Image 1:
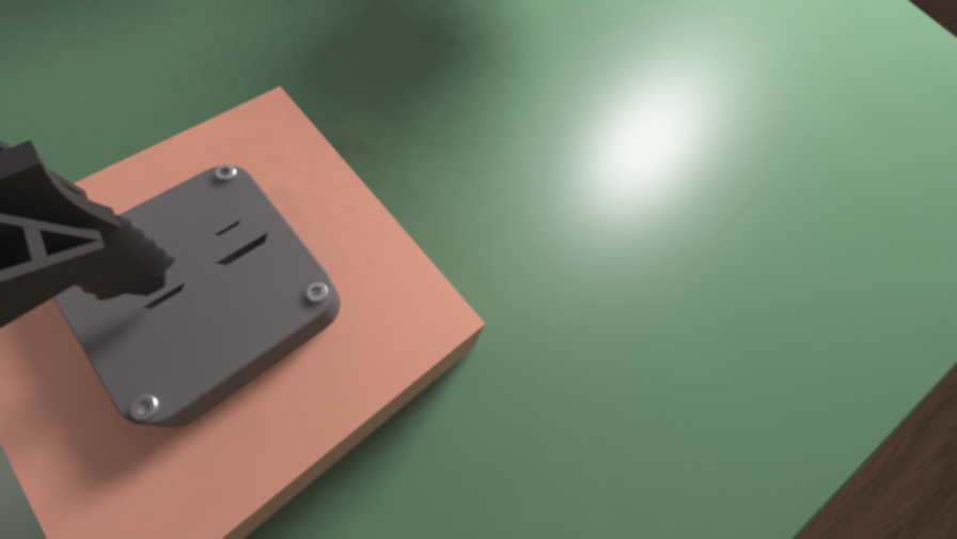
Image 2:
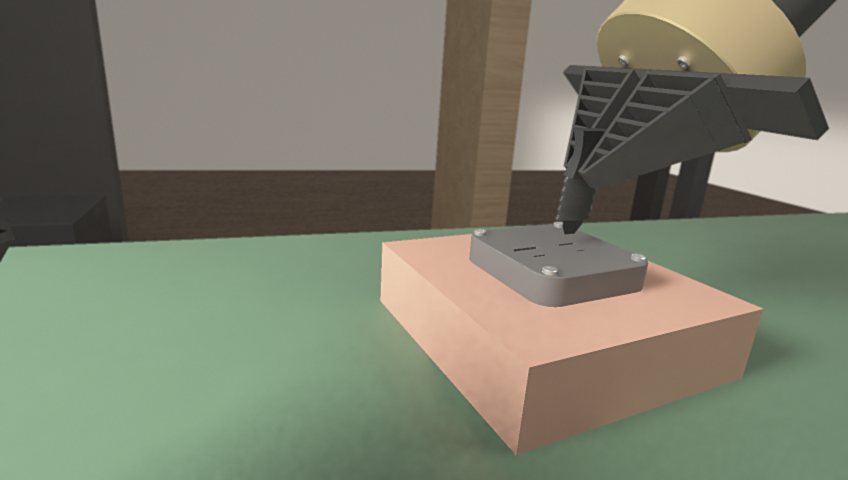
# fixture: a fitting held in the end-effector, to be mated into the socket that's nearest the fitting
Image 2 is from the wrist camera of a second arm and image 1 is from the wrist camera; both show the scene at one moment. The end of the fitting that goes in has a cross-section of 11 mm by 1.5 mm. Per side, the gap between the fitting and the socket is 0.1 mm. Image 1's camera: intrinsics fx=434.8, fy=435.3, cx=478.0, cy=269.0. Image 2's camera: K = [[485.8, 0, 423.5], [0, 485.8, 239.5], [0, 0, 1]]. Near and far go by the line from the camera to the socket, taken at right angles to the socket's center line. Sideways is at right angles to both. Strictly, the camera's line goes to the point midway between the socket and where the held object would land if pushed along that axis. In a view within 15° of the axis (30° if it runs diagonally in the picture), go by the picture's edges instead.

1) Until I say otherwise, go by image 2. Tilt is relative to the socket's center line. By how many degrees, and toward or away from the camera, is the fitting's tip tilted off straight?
4 degrees, away from the camera.

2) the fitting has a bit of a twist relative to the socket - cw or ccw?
cw

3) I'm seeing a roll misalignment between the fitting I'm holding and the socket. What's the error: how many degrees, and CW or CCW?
3° CW

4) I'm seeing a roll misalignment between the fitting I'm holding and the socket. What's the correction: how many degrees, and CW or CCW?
3° CCW

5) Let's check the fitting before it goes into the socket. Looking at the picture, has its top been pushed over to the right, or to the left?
Right

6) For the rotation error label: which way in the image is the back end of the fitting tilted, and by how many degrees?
Right, 4°

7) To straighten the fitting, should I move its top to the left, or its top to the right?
Top to the left
